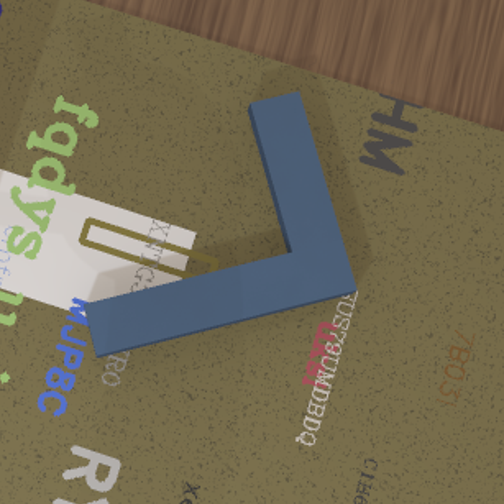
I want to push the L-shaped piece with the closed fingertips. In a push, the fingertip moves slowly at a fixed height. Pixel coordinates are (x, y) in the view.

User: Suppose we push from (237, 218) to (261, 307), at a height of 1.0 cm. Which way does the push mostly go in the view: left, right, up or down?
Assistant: down

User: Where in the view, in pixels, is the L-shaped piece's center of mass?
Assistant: (247, 251)

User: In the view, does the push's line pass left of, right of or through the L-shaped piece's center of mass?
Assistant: Through it

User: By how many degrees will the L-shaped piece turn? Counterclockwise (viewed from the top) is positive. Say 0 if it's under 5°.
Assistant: 0
